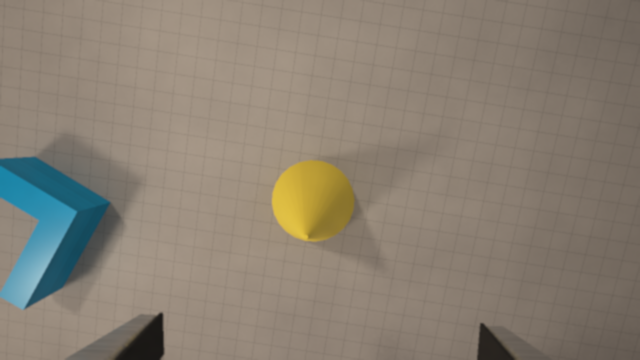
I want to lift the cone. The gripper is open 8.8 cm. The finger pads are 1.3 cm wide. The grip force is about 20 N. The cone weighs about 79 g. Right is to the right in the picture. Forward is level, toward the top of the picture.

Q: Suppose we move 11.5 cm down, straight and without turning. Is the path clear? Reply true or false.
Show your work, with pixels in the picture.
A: Path of the gripper's tip: (320, 338) to (323, 230)
Height above the table: 15.2 cm to 3.7 cm
Nothing is in the way.
Answer: true

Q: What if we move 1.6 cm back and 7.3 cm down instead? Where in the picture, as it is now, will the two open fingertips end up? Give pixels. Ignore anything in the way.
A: (234, 280) and (410, 286)

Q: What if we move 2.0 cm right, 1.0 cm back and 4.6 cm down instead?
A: (264, 294) and (475, 301)

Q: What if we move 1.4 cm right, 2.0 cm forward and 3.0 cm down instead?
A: (237, 236) and (481, 243)

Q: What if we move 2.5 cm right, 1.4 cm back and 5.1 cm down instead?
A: (278, 298) and (481, 305)

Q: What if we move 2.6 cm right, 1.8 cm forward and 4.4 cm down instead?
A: (276, 231) and (495, 237)
